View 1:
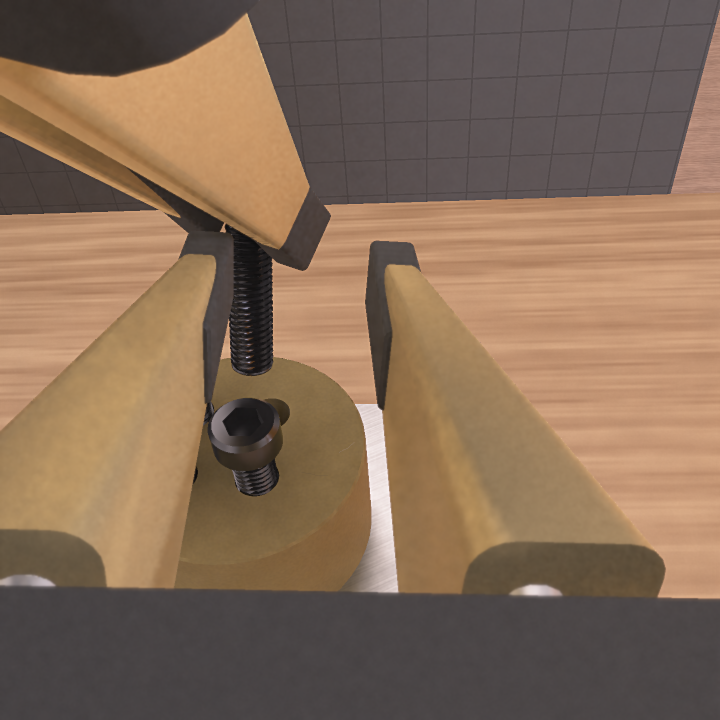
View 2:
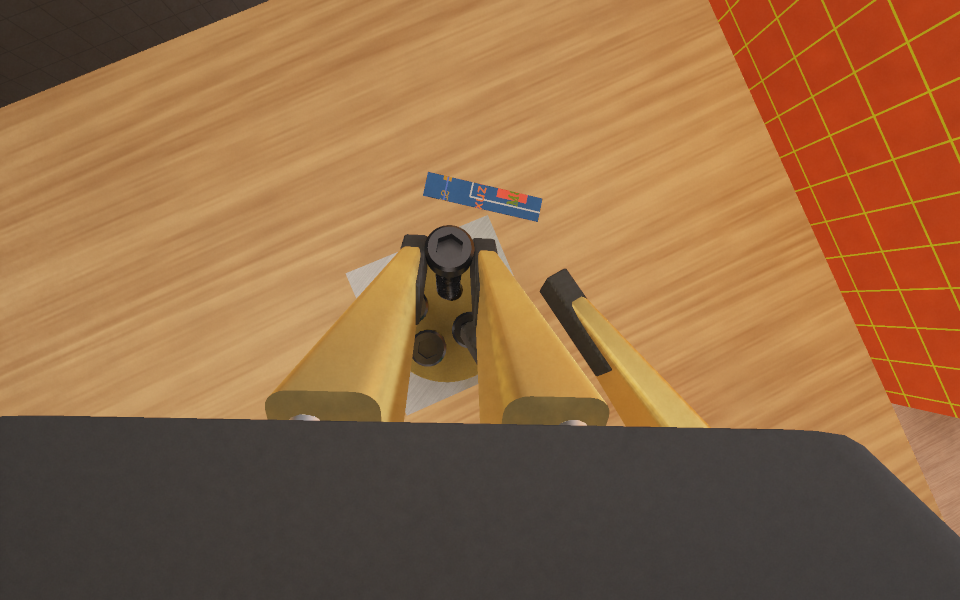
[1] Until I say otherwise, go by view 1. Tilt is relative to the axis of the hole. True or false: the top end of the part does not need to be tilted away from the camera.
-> True

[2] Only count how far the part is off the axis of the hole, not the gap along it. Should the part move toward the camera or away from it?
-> toward

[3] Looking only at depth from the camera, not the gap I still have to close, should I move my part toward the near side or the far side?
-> Toward the near side.

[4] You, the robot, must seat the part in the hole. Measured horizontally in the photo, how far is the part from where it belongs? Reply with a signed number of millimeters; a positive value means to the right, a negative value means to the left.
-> -1.5 mm

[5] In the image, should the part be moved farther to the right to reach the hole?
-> Yes

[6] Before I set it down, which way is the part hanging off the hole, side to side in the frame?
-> Left

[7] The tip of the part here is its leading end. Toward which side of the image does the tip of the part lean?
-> Left
